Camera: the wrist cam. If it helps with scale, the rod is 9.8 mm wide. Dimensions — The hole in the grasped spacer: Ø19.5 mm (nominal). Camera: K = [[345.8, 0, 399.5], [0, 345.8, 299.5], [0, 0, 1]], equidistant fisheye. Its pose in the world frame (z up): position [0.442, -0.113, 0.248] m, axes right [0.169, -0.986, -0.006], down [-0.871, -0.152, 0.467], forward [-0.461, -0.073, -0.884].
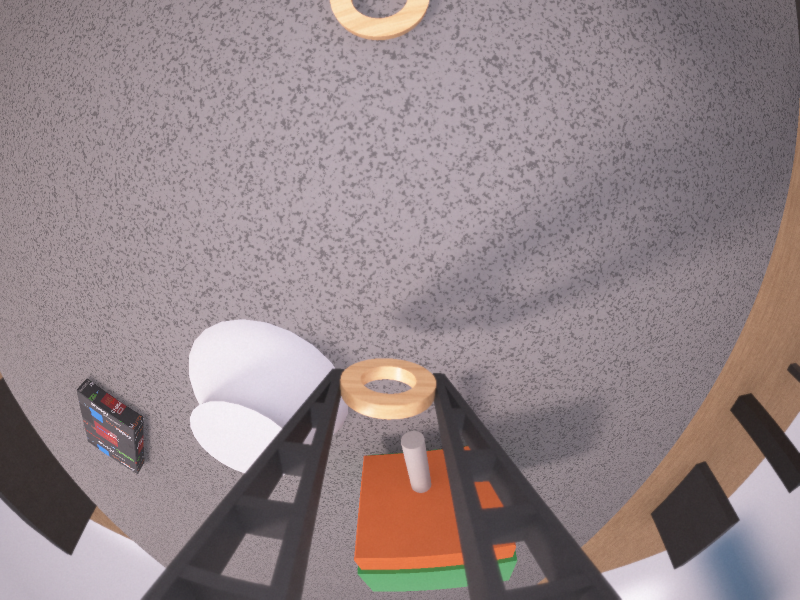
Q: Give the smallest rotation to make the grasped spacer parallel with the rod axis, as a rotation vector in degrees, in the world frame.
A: [4, -11, 11]
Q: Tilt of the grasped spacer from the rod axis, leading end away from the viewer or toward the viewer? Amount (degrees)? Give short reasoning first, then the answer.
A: If it were straight, the grasped spacer would be seen about 48° from end-on
It's seen about 58° from end-on
Its back end leans 58 - 48 = 10° away from the viewer, so its leading end points toward the viewer
So: toward, 10 degrees
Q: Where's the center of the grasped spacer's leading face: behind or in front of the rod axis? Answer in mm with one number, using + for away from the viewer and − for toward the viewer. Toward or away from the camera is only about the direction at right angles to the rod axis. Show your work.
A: Leading end at (387,392), rod at (412,439)
Gap along the axis ≈ 30.4 mm
Pushed straight on, it lands at (399,444)
Its miss has a component of 2.0 px toward the viewer
Scale that way ≈ 1.83 px/mm
Offset = 2.0 / 1.83 = 1.1 mm
So: -1.1
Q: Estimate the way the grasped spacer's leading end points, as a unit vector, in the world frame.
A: [-0.97, -0.11, 0.20]
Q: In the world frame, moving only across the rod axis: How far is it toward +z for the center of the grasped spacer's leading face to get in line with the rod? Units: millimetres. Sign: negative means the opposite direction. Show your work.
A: Move to the right ≈ 5.5 mm, along [0.30, -0.94, -0.15]
Move away from the viewer ≈ 1.1 mm, along [-0.05, 0.15, -0.99]
z: 5.5 × -0.15 + 1.1 × -0.99 = -1.9 mm
So: -1.9
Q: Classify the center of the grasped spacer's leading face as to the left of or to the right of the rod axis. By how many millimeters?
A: left, 5.5 mm
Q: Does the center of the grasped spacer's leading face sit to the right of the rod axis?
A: no
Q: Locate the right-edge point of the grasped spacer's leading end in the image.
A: (433,391)
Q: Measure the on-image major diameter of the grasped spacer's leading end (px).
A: 94 px
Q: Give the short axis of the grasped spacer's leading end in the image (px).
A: 49 px
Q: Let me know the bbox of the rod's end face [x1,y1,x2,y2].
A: [400, 431, 424, 449]
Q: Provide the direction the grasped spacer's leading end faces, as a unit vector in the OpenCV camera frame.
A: [-0.06, 0.96, 0.28]
